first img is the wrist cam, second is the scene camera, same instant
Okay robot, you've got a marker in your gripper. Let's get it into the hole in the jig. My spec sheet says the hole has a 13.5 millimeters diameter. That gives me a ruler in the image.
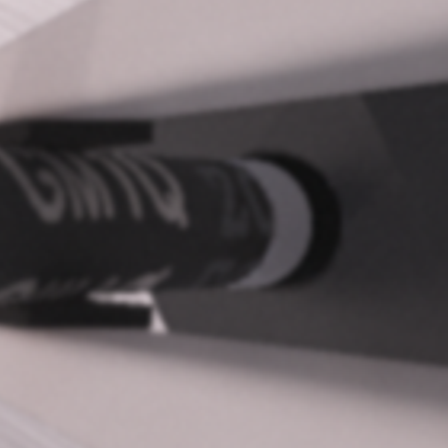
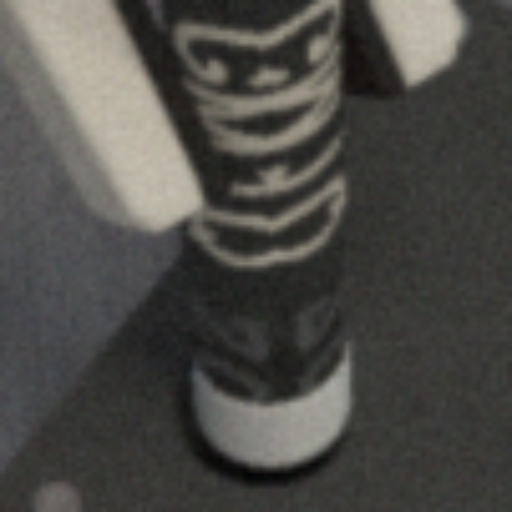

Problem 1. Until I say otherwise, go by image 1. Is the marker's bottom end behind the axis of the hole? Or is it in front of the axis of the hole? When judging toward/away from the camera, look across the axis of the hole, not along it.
Behind

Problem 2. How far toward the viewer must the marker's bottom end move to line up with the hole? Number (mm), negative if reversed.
1.1

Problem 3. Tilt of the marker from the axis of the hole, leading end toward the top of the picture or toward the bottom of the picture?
Down

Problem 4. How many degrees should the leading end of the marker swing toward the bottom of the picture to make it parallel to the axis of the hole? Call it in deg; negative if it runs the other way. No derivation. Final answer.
-7

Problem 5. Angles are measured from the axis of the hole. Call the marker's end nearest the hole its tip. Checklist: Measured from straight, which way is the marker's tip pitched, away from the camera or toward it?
The tip is pitched 7° away from the camera.
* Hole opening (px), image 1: (275, 220)
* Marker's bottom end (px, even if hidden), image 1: (253, 223)
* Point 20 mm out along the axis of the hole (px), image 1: (178, 252)
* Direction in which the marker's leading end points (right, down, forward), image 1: [0.58, 0.00, 0.82]
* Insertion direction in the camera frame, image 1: [0.64, -0.15, 0.75]
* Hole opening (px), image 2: (261, 410)
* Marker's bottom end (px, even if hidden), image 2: (273, 406)
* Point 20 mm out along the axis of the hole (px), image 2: (298, 277)
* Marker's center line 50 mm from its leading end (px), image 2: (252, 40)
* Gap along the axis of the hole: 2.4 mm
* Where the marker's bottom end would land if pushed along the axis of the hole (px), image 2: (269, 421)
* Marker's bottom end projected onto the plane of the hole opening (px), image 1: (264, 220)

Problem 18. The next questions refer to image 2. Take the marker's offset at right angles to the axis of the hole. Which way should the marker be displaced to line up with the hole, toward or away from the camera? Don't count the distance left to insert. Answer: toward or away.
away

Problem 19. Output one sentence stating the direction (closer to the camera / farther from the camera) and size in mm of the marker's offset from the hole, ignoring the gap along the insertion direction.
The marker is 0.8 mm closer to the camera.
